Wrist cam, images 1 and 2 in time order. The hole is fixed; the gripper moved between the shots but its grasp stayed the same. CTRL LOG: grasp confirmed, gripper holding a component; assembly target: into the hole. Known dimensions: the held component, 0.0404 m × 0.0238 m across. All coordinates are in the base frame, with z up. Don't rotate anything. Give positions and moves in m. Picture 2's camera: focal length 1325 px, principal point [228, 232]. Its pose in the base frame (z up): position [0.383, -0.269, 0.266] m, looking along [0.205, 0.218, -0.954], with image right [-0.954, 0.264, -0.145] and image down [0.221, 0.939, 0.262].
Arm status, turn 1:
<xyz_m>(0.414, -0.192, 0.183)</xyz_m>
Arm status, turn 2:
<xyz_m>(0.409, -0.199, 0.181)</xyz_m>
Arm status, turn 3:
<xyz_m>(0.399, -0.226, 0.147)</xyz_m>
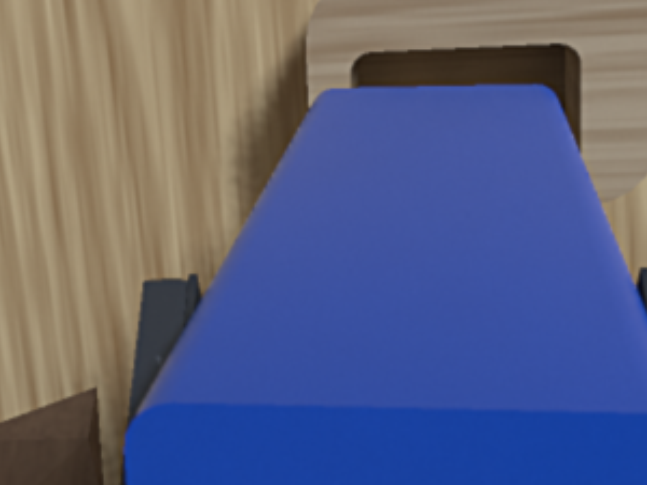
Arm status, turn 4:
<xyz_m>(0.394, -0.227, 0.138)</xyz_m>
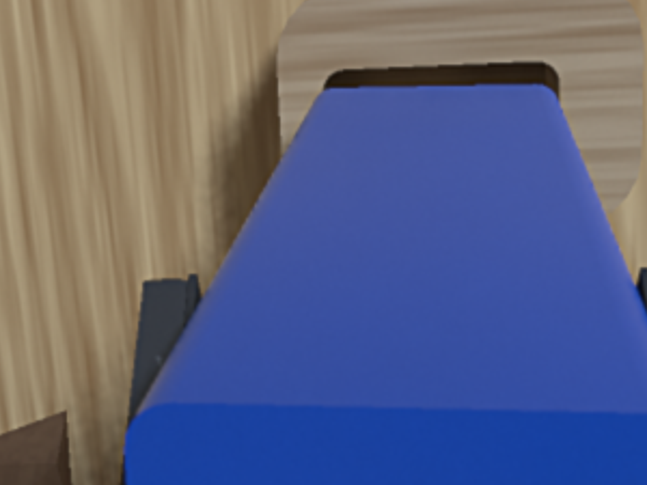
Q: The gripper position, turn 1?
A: (0.414, -0.192, 0.183)
